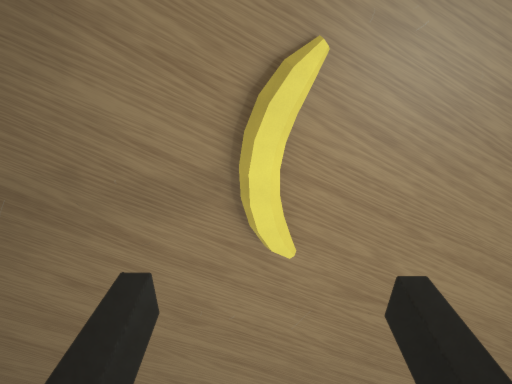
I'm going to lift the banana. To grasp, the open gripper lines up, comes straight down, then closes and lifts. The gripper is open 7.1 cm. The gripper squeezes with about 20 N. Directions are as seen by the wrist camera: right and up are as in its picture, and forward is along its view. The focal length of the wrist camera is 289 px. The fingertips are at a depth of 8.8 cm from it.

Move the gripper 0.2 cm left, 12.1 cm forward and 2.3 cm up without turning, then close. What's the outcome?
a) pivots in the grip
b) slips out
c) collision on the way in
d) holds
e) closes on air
d

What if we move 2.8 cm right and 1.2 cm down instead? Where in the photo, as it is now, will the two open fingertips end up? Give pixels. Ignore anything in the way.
[249, 333] and [483, 336]

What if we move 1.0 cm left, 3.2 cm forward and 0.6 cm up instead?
[158, 251] and [331, 253]

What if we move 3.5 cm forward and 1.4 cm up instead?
[184, 232] and [352, 235]

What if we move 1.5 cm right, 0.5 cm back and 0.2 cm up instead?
[202, 292] and [449, 295]

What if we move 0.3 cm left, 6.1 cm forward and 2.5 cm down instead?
[190, 301] and [328, 303]
